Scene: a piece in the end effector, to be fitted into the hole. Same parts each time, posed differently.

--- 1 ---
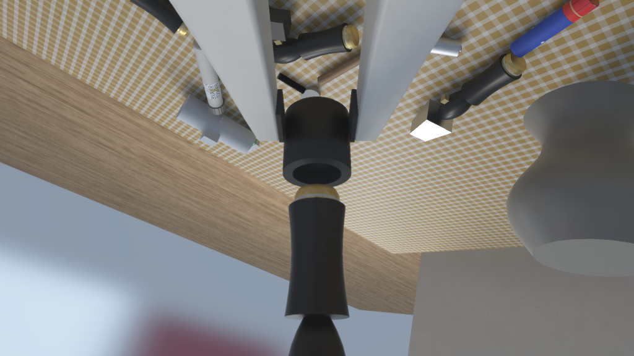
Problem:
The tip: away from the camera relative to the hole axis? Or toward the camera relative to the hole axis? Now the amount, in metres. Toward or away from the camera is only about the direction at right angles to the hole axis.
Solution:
0.0000 m

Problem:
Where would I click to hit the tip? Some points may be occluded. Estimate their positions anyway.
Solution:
(317, 192)

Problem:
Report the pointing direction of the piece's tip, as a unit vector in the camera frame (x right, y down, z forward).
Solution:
[0.00, -0.90, 0.44]

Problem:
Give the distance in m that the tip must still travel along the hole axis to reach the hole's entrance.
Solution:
0.0063 m

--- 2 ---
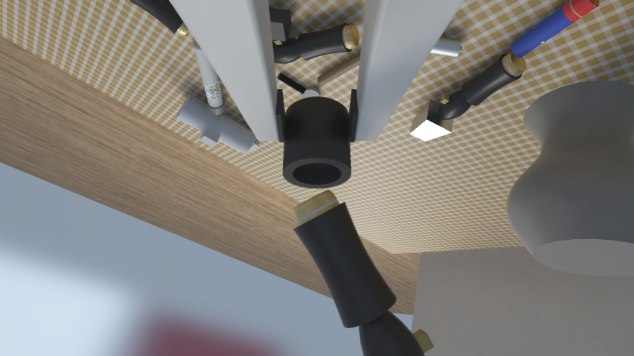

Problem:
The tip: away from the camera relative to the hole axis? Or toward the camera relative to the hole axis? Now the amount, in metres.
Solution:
0.0035 m toward

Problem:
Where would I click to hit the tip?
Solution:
(310, 199)

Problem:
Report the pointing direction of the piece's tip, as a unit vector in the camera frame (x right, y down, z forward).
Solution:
[-0.47, -0.88, 0.09]

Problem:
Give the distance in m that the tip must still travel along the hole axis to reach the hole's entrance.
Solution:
0.0102 m

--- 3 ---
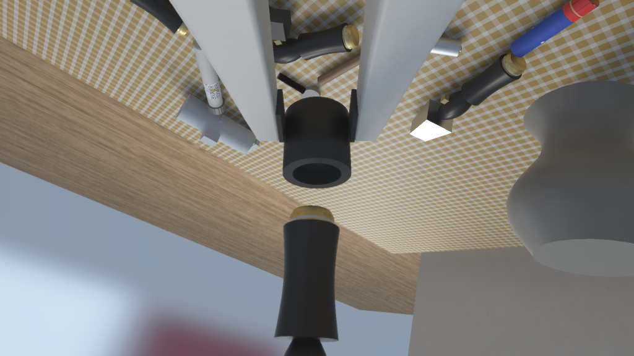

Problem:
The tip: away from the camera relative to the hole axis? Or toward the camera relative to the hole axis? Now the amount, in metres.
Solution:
0.0044 m away

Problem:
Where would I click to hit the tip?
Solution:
(312, 213)

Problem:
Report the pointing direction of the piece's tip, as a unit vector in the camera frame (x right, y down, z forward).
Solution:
[0.04, -0.89, 0.46]

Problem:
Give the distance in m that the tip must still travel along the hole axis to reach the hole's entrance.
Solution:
0.0119 m

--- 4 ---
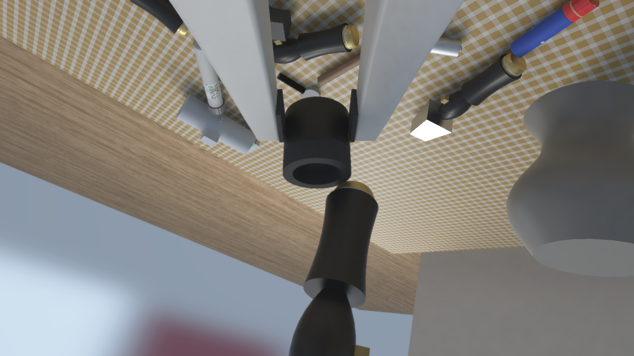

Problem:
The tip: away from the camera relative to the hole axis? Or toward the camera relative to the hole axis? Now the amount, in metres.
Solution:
0.0105 m away

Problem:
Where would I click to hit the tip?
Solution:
(354, 192)

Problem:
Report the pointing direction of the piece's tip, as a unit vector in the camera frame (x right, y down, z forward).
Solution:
[0.22, -0.73, 0.64]

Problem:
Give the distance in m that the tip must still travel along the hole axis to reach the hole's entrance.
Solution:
0.0023 m

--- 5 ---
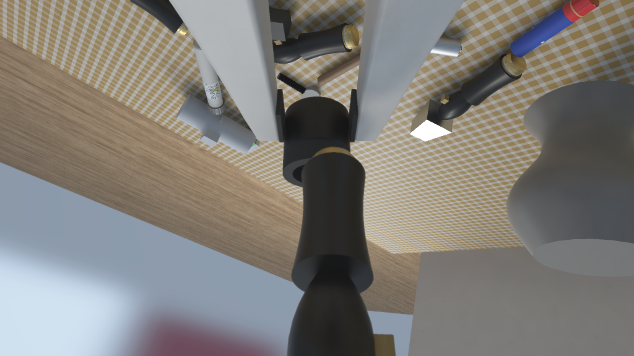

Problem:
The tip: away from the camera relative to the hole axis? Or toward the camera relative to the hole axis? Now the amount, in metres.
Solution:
0.0134 m toward

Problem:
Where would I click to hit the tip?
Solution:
(333, 163)

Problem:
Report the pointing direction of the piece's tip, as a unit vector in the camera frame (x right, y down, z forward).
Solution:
[0.04, -0.69, 0.72]

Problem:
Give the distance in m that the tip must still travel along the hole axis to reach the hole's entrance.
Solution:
0.0031 m

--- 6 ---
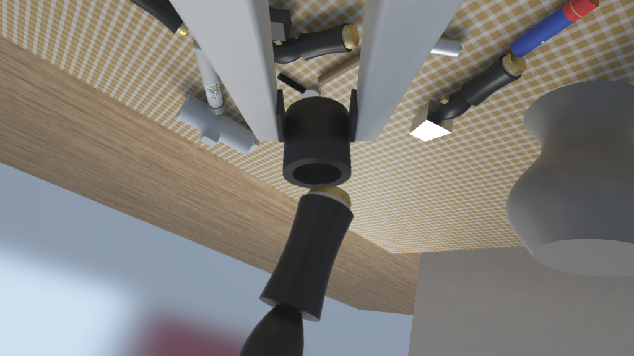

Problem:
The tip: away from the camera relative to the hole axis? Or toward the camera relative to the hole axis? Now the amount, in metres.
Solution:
0.0009 m away

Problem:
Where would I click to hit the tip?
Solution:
(331, 193)

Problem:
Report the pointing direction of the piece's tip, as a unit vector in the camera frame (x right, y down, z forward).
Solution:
[0.33, -0.83, 0.45]

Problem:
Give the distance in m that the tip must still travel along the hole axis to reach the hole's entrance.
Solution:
0.0066 m

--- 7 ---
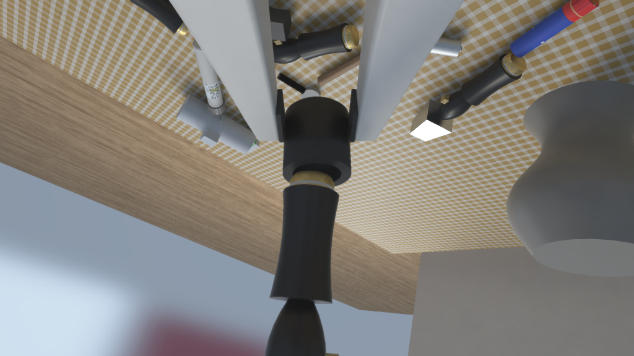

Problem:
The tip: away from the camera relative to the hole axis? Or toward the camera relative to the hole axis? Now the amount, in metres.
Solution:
0.0010 m toward

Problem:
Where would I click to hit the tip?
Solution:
(312, 178)

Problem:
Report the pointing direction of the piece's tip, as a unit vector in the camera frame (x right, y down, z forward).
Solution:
[0.08, -0.92, 0.38]

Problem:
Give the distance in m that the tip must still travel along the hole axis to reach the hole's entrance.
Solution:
0.0019 m

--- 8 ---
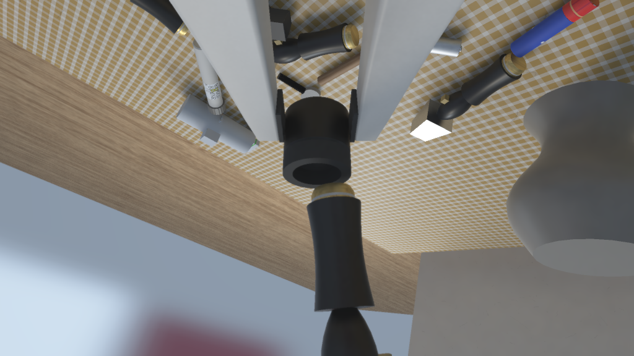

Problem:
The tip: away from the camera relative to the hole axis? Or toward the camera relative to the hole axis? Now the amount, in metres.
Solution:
0.0043 m away

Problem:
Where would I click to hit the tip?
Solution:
(332, 189)

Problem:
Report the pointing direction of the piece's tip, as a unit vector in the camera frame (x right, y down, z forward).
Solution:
[-0.08, -0.92, 0.37]

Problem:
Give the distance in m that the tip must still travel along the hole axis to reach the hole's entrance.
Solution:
0.0035 m
